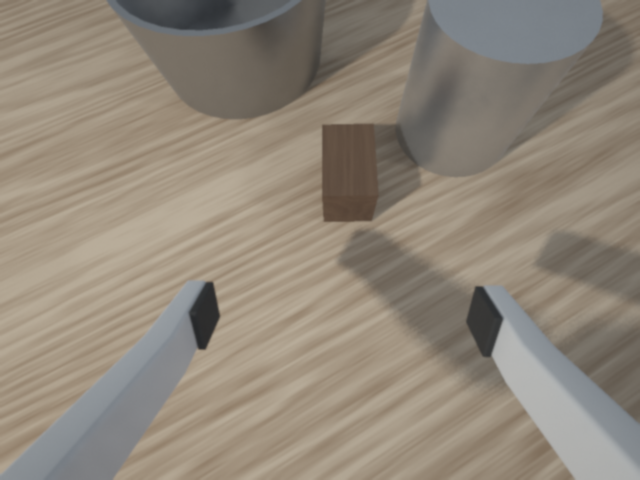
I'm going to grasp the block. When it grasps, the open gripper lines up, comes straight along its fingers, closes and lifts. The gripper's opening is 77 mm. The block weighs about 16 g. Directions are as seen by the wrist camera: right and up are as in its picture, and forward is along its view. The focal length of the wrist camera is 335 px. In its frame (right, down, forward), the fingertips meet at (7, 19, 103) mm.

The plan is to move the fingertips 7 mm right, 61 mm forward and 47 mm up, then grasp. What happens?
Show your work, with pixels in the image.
Open fingertips: (270, 181) and (428, 181)
Their height above the table: 16 mm
Way in: clear.
The fingers overlap it by 18 mm from their tips.
Width at the pads: 24 mm
Once gripped, the pads press on it head-on.
Weight: about 16 g
Center of mass: (347, 174)
The pads can hold that.
Answer: It's held firmly, and lifts cleanly.

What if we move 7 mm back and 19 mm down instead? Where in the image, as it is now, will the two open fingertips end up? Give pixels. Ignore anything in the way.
(210, 367) and (480, 374)

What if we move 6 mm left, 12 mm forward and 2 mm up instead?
(210, 287) and (434, 291)
